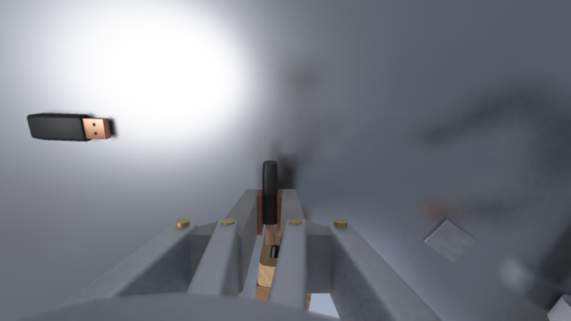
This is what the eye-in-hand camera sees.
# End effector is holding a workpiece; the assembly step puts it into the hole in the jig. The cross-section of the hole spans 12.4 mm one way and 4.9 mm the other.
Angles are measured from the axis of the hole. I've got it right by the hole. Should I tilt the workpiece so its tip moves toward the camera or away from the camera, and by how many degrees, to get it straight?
Tip away from the camera, 9°
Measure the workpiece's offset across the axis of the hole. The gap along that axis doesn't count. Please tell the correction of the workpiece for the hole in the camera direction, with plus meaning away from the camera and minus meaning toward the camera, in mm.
+4.8 mm
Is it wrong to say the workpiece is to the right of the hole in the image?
Yes
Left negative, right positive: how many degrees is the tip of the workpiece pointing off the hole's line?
6°
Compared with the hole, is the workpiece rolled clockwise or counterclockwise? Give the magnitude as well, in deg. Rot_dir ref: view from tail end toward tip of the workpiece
2° counterclockwise
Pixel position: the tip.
(270, 240)
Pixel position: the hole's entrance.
(274, 251)
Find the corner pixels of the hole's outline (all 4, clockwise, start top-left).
(271, 244), (279, 245), (278, 258), (269, 257)
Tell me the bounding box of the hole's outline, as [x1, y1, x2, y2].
[269, 244, 279, 258]
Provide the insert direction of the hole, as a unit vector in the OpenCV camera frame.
[-0.10, 0.95, 0.29]
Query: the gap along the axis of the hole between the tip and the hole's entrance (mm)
9.9
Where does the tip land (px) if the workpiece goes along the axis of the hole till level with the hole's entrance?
(269, 255)
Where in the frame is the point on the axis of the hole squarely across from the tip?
(276, 236)
